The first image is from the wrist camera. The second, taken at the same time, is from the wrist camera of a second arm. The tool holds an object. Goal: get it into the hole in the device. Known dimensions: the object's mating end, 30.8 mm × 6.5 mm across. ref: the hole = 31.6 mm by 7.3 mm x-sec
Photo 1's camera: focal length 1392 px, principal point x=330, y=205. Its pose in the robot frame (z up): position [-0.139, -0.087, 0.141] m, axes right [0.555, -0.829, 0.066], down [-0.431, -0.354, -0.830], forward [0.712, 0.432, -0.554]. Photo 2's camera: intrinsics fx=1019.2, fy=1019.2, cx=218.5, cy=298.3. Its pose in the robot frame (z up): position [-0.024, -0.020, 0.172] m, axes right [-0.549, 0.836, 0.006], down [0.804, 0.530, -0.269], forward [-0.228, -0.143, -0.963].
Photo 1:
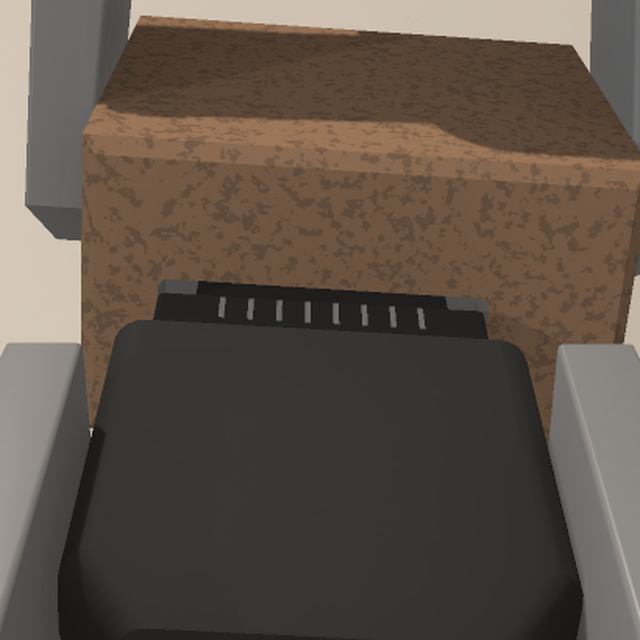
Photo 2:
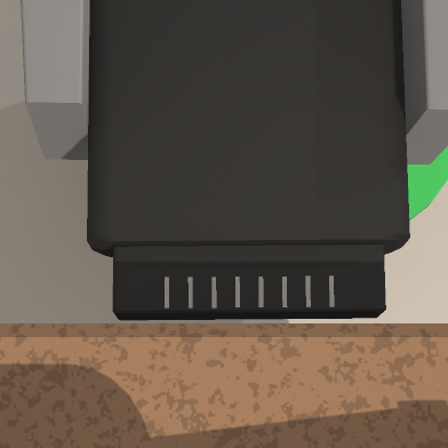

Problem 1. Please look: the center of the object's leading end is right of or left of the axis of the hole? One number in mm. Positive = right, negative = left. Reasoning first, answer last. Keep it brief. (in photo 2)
Leading end at x=248, y=315, hole at x=246, y=328
Gap along the axis ≈ 1.5 mm
Pushed straight in, it lands at x=248, y=328
Its miss has a component of 1.8 px right
Scale that way ≈ 8.7 px/mm
Offset = 1.8 / 8.7 = 0.2 mm
Final answer: 0.2
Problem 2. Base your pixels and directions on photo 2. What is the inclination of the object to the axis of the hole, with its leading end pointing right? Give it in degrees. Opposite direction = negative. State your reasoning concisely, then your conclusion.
Leading end at x=248, y=315
30 mm back along its center line: x=245, y=67
If it were straight, that would be at x=248, y=59
The difference has a component of 2.8 px left
At about 8.45 px/mm, that's 2.8 / 8.45 = 0.3 mm
Its back end leans asin(0.3 / 30) = 1° that way, so its leading end points right
Final answer: 1
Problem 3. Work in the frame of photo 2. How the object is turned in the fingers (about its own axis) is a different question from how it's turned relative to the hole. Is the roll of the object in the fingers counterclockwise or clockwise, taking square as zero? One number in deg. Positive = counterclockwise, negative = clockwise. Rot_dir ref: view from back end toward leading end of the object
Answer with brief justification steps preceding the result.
Across its leading end, its midline runs from x=114, y=317 to x=382, y=314
Square in the fingers, that would run from x=114, y=315 to x=380, y=316
So it's rolled about 4° clockwise
Final answer: -4
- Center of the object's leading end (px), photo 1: x=319, y=330
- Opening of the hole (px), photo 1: x=321, y=323
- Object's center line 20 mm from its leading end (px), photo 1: x=319, y=459
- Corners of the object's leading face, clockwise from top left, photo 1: x=157, y=291, x=484, y=310, x=476, y=367, x=156, y=349
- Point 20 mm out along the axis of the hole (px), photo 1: x=321, y=431
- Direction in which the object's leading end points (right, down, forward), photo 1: [-0.01, -0.45, 0.89]
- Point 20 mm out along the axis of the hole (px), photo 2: x=246, y=156
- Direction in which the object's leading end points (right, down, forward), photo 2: [0.01, 0.99, -0.15]
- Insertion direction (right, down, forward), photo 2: [0.00, 1.00, -0.06]
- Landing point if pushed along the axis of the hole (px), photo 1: x=319, y=323
